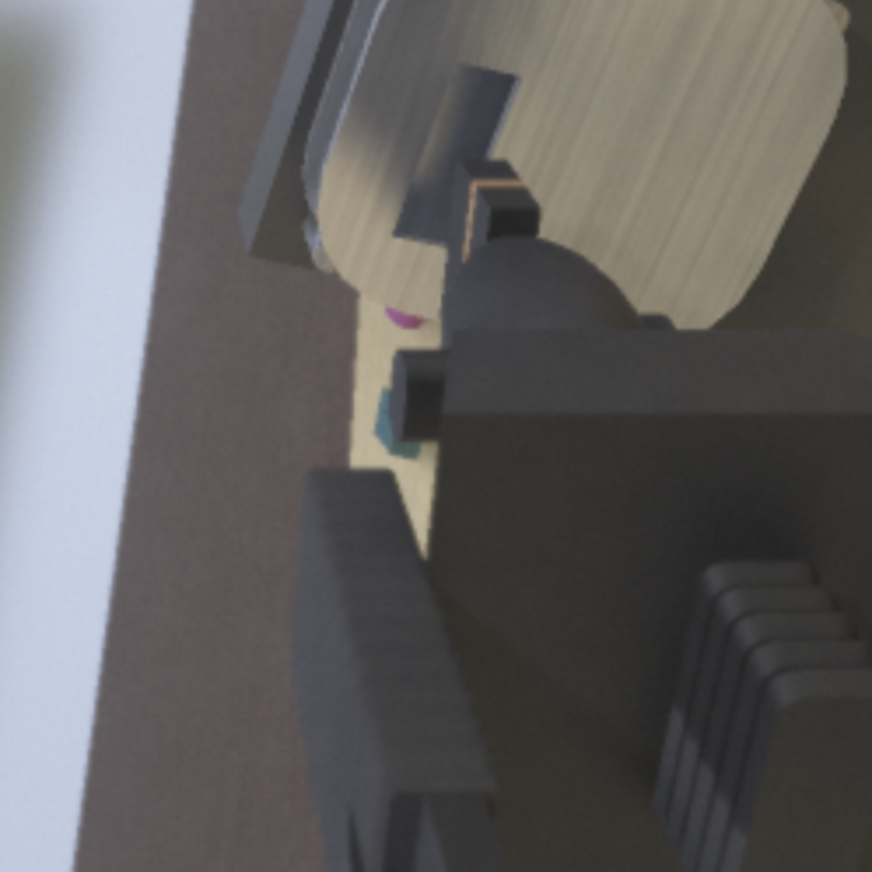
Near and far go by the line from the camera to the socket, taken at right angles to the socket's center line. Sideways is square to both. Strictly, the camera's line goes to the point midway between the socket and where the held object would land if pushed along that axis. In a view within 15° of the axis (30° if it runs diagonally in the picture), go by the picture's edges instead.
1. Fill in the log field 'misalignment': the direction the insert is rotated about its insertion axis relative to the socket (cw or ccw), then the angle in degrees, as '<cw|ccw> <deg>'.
ccw 14
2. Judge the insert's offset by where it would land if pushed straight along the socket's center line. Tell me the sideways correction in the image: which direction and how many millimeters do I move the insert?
Right, 4 mm
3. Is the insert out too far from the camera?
Yes
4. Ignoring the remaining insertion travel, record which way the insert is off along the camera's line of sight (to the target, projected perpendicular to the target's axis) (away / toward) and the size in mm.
Away, 4 mm
